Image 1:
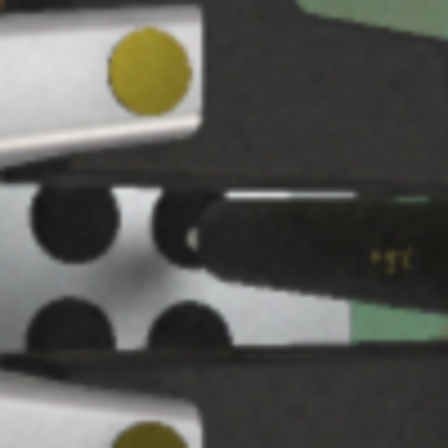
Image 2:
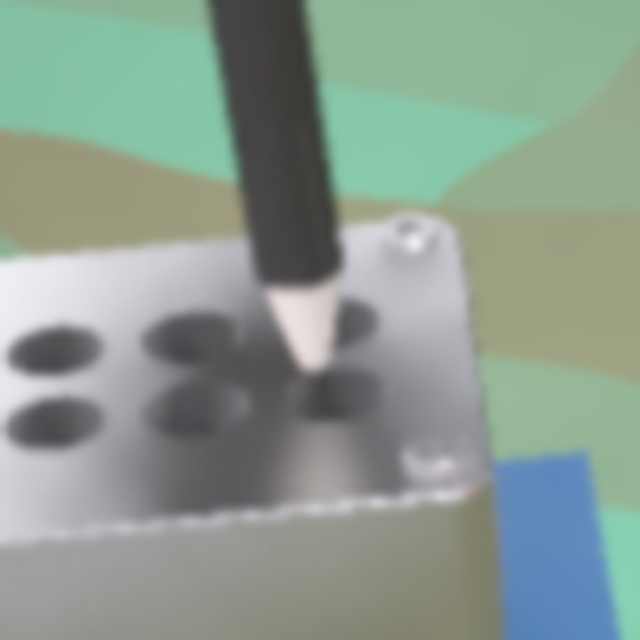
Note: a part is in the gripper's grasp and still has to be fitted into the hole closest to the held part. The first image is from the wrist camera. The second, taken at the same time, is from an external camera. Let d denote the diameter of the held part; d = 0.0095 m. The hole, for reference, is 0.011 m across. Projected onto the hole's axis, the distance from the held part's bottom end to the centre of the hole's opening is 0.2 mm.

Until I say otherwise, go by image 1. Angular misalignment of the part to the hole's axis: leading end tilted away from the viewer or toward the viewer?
Toward
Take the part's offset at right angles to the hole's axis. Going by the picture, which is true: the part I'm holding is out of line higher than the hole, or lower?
lower
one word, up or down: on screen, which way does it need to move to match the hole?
up
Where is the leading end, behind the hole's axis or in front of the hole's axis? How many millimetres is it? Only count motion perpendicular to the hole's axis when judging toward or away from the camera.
0.8 mm in front
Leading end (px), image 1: (189,236)
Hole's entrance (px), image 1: (194,223)
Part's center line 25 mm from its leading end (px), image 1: (273,243)
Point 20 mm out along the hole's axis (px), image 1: (254,218)
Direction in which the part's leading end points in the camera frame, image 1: [-0.56, -0.05, 0.83]
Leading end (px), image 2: (320,391)
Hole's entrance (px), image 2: (335,394)
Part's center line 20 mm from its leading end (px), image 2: (291,216)
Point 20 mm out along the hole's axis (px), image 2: (317,215)
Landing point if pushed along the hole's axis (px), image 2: (320,393)
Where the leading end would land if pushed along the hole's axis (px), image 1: (189,236)
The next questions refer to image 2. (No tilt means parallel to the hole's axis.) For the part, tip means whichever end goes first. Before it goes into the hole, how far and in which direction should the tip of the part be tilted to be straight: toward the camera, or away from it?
2° toward the camera
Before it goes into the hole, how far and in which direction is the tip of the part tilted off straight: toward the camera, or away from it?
2° away from the camera
